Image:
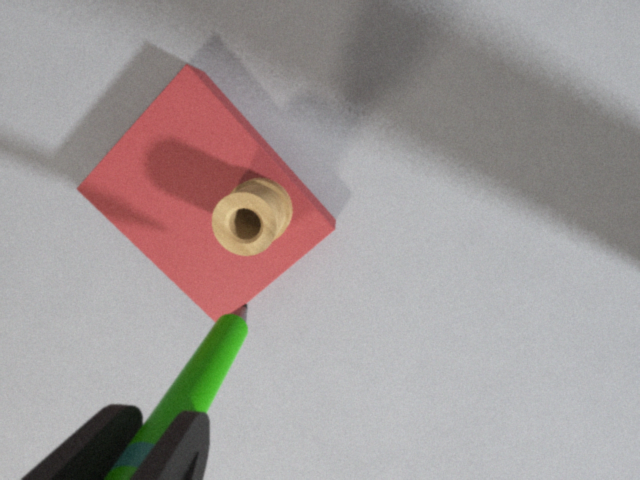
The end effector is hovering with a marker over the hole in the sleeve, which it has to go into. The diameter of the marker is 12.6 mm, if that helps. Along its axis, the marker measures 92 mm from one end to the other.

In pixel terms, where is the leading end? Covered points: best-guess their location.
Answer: (246, 305)
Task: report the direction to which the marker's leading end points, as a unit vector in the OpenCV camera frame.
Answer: [0.11, -0.32, 0.94]
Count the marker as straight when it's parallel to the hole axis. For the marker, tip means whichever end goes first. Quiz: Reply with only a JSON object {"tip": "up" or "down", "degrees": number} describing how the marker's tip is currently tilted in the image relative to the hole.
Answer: {"tip": "up", "degrees": 2}
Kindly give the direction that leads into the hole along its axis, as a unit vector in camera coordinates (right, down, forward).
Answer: [0.06, -0.29, 0.96]
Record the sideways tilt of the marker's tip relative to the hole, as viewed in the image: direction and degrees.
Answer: Right, 2°
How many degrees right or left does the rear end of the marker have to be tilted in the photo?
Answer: 2° right.
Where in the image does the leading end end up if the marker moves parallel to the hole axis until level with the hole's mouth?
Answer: (248, 300)
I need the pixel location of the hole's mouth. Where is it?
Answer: (243, 224)
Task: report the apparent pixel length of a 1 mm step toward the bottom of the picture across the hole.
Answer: 2.4
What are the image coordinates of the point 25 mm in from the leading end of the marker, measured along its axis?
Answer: (224, 339)
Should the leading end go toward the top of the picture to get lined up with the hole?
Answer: Yes
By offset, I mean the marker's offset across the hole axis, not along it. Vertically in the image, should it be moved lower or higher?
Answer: Higher
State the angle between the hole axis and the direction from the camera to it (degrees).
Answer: 21°
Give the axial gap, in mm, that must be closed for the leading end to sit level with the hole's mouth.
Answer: 4.2 mm
